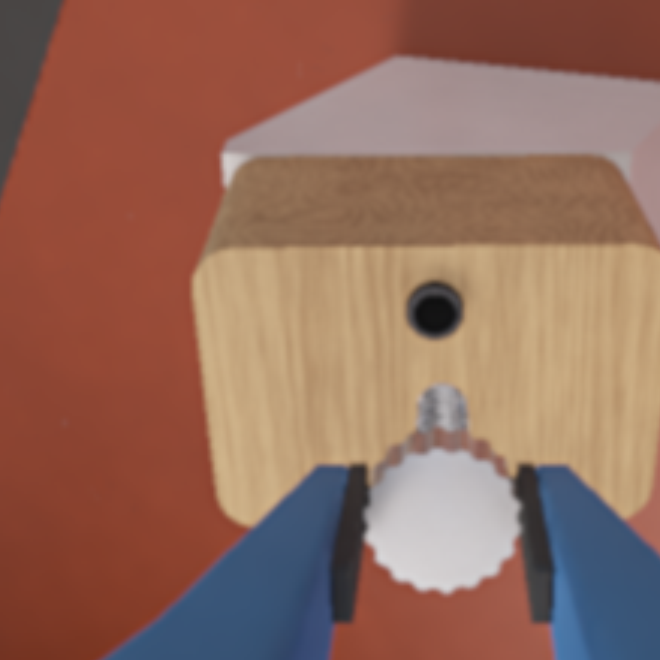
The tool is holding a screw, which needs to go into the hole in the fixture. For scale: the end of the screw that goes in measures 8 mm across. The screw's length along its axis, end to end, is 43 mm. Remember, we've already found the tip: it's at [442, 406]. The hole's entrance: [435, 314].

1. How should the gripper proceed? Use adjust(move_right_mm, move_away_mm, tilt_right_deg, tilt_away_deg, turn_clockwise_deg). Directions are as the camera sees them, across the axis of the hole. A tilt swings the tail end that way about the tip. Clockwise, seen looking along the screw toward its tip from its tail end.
adjust(0.0, 0.0, 1, 10, 0)
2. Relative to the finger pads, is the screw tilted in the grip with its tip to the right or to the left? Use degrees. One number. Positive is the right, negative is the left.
0
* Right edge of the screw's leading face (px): [466, 404]
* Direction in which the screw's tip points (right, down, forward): [0.00, -0.41, 0.91]
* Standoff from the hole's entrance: 34.8 mm
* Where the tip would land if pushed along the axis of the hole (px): [435, 314]
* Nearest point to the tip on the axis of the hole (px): [442, 406]
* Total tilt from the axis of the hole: 10 deg
